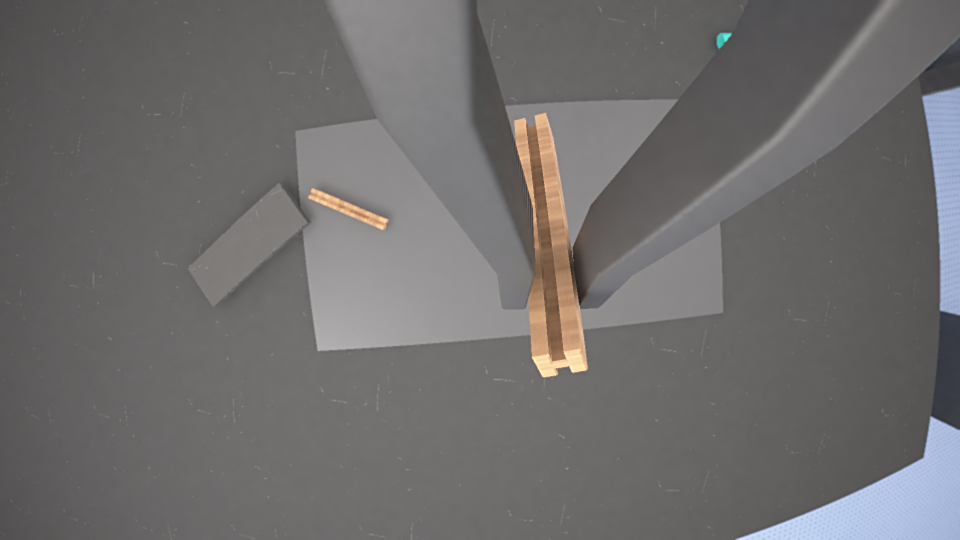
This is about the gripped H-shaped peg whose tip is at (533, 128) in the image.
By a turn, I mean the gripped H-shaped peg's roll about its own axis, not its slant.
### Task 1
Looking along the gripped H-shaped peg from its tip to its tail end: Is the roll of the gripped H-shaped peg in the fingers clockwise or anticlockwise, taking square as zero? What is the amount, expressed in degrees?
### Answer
19° clockwise
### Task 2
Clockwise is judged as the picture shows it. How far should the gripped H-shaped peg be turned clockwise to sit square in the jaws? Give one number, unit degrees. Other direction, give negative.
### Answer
19
